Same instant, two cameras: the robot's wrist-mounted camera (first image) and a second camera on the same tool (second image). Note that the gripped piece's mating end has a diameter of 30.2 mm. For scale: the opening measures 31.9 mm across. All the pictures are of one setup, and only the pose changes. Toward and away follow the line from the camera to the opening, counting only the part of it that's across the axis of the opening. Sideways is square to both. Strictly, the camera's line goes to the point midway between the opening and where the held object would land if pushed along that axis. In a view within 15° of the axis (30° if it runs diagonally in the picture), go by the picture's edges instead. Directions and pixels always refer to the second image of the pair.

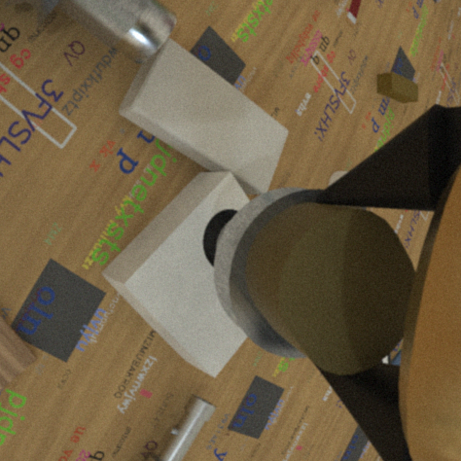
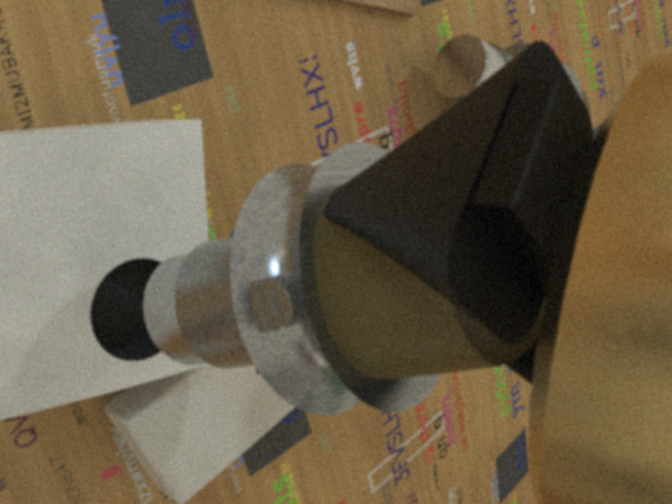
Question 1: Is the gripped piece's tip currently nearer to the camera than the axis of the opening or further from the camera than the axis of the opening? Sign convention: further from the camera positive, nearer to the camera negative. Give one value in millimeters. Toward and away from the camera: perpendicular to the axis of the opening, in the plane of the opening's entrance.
+0.4
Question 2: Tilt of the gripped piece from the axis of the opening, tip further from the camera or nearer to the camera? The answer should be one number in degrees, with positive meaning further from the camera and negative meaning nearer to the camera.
-1
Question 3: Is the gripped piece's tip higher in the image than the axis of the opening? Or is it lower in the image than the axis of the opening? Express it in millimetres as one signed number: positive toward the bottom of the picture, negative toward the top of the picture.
-5.6
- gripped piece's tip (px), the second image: (185, 310)

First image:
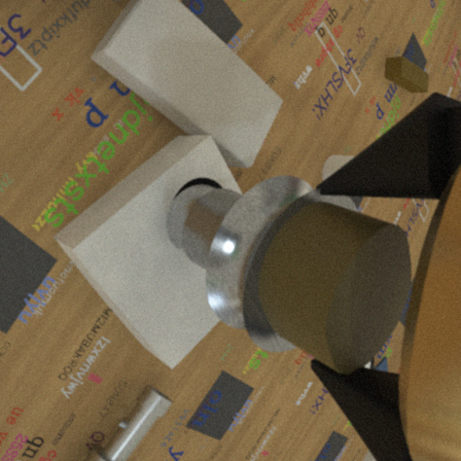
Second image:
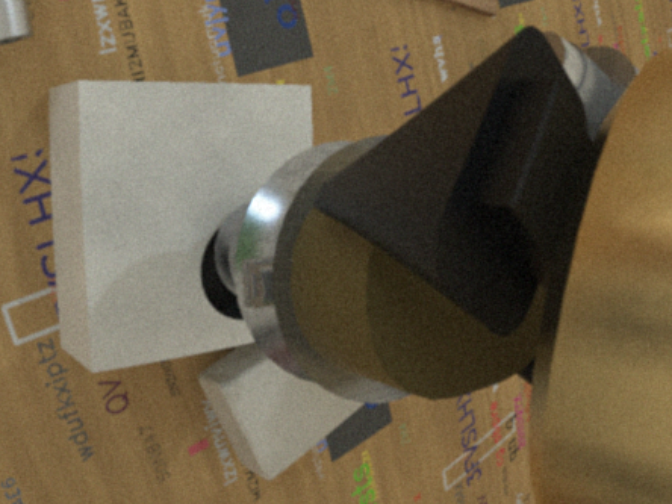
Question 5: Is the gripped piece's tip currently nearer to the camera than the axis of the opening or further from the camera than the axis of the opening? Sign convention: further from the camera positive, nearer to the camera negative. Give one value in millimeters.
+0.7
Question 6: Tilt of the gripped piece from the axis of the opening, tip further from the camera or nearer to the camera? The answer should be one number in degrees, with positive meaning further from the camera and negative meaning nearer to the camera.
+9
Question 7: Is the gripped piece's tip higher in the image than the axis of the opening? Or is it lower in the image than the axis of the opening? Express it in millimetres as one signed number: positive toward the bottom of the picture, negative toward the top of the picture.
-5.9
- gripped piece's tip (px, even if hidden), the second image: (260, 250)
